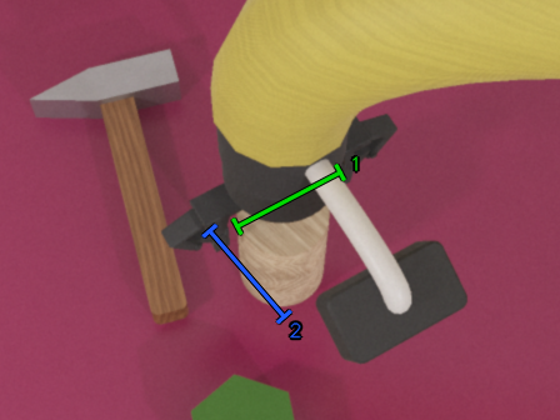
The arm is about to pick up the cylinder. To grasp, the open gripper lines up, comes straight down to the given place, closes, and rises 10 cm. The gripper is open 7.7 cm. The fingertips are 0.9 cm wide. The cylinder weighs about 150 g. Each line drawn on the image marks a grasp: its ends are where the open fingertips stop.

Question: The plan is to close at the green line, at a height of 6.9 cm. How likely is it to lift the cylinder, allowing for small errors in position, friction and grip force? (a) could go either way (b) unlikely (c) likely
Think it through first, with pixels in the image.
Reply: Open fingertips: (237, 226) and (340, 172)
Way in: a finger hits the cylinder at (236, 217).
Answer: b
